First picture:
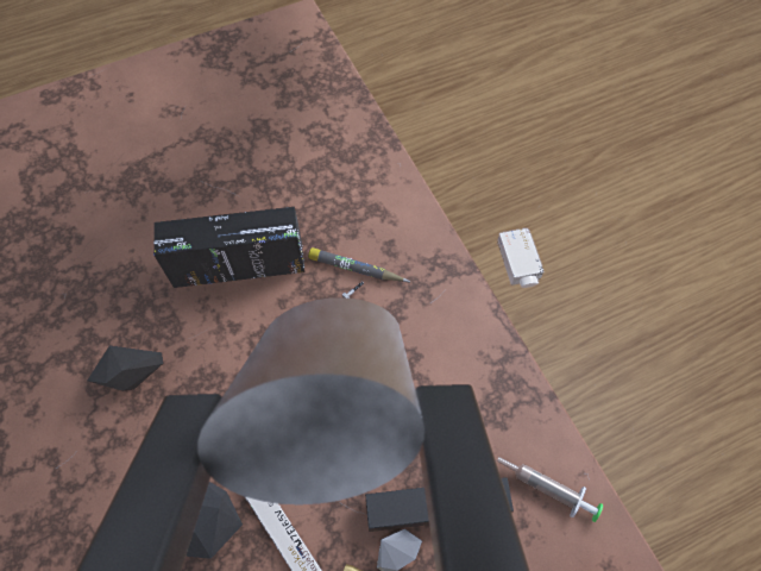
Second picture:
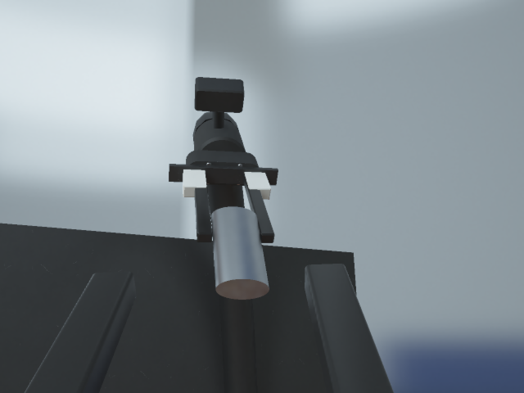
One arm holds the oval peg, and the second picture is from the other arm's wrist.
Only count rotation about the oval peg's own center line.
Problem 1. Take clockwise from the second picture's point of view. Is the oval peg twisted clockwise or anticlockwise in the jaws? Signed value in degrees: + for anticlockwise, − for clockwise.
-4
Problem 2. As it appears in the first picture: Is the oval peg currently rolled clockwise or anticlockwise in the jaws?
anticlockwise
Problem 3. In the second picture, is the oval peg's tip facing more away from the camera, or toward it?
toward
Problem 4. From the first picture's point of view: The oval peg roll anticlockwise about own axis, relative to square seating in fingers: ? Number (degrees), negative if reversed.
4
